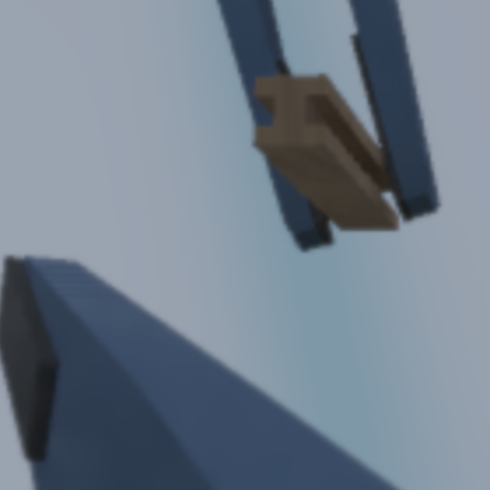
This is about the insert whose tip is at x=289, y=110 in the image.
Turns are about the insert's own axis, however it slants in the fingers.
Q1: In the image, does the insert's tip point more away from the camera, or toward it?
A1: Toward

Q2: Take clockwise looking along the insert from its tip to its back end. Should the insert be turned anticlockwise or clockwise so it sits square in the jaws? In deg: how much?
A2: Anticlockwise, 17°

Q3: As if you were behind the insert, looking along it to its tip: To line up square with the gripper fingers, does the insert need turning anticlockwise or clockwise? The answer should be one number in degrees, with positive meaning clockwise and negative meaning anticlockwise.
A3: 17
